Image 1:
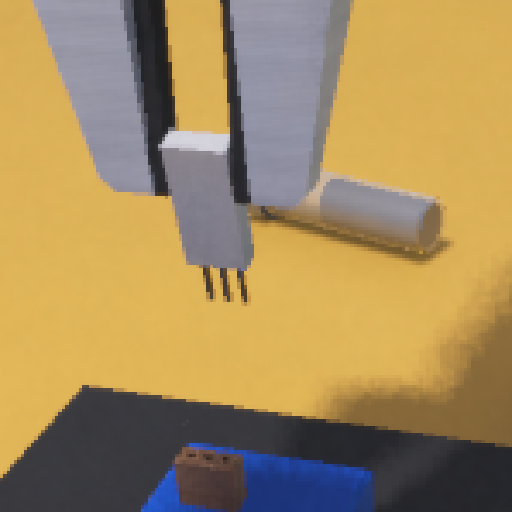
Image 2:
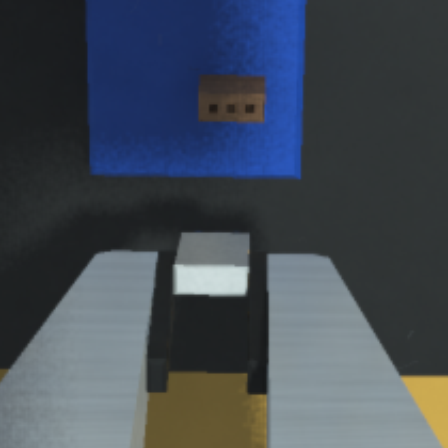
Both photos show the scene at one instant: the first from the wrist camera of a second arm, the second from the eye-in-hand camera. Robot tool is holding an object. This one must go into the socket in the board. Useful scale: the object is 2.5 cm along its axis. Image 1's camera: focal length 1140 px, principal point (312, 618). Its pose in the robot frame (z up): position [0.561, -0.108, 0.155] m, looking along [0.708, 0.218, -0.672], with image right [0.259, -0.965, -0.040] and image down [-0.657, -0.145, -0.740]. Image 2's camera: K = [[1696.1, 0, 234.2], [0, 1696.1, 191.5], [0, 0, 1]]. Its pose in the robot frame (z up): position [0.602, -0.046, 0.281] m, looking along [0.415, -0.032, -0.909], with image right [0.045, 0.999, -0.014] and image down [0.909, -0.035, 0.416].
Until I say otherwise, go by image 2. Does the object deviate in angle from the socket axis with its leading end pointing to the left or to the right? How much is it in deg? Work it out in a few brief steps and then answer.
Leading end at (217, 234)
20 mm back along its center line: (212, 271)
If it were straight, that would be at (213, 306)
The difference has a component of 3.0 px to the left
At about 8.34 px/mm, that's 3.0 / 8.34 = 0.4 mm
Its tail end leans asin(0.4 / 20) = 1° that way, so its leading end points to the right
Answer: 1 degree right
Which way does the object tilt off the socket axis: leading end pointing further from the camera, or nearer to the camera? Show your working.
Leading end at (217, 234)
20 mm back along its center line: (212, 271)
If it were straight, that would be at (213, 306)
The difference has a component of 33.4 px nearer to the camera
At about 7.38 px/mm, that's 33.4 / 7.38 = 4.5 mm
Its tail end leans asin(4.5 / 20) = 13° that way, so its leading end points further from the camera
Answer: Further
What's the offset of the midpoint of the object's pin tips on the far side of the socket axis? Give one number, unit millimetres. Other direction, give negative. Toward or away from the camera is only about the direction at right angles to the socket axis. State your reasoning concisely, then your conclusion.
Image 2: leading end at (217, 234), socket at (231, 108)
Image 1: leading end at (229, 300), socket at (208, 456)
Let g be the gap along the axis, d the offset away from image 2's camera, and s the offset to the right in image 2
s ≈ -1.1 mm
In image 2 it looks 16.4 mm out along the axis: 0.37 g + 0.93 d + 0.01 s = 16.4
In image 1 it looks 21.1 mm out along the axis: 0.83 g + 0.49 d + 0.26 s = 21.1
Solving: g = 20.1 mm, d = 9.7 mm
Answer: 9.7
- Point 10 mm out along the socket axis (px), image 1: (200, 396)
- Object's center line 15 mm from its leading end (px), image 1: (210, 207)
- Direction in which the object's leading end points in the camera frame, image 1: [0.10, 0.57, 0.81]
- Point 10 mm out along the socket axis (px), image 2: (230, 136)
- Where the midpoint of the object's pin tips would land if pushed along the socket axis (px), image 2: (220, 172)
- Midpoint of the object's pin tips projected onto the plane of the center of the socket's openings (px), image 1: (240, 422)
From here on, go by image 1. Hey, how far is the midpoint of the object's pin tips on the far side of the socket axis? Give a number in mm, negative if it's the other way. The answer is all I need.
8.2
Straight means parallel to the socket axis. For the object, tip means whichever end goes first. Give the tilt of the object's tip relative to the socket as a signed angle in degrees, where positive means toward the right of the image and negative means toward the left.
+5°
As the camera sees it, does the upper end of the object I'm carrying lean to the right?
No
